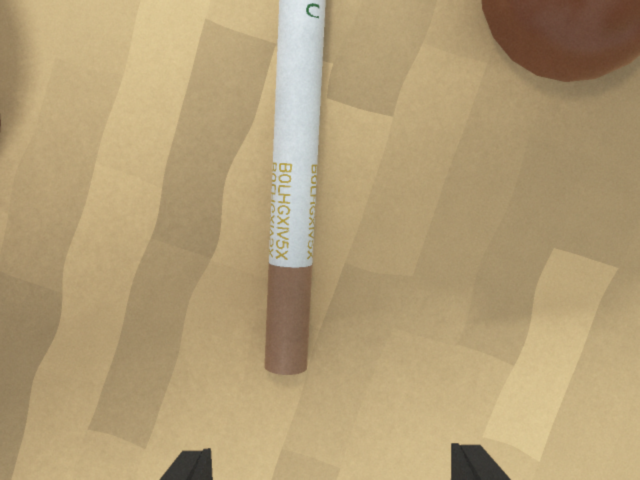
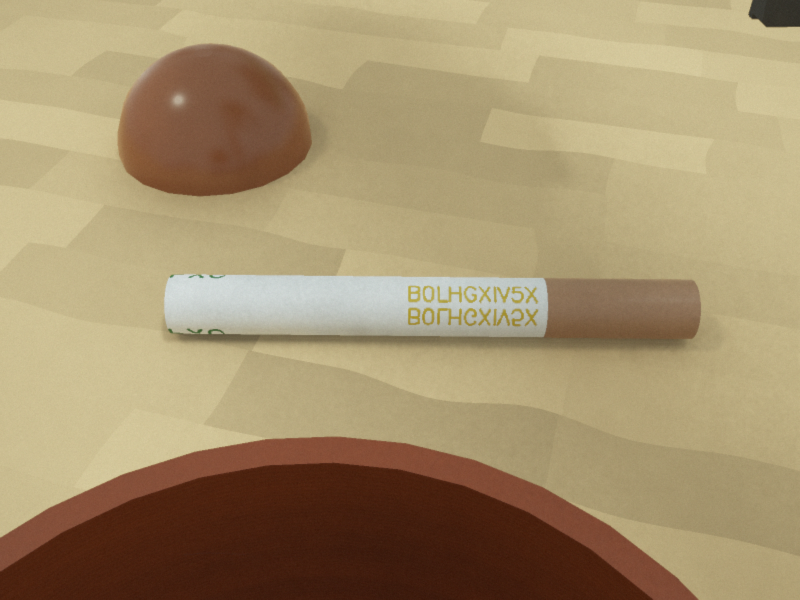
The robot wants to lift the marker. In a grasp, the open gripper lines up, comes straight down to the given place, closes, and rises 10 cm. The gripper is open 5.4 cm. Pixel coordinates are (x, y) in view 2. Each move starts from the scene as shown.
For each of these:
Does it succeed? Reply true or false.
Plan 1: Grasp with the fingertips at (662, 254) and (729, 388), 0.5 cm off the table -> true
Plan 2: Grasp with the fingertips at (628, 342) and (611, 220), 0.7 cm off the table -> true
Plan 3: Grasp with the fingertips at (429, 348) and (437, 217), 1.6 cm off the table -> false
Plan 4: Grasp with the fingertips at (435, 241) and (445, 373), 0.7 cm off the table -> true
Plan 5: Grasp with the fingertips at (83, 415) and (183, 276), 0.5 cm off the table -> false
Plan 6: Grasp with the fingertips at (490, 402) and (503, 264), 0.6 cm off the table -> true
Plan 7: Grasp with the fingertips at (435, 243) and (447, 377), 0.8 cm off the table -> true
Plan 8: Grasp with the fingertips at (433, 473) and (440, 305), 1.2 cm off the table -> false
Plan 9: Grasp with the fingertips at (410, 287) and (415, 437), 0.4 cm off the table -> true
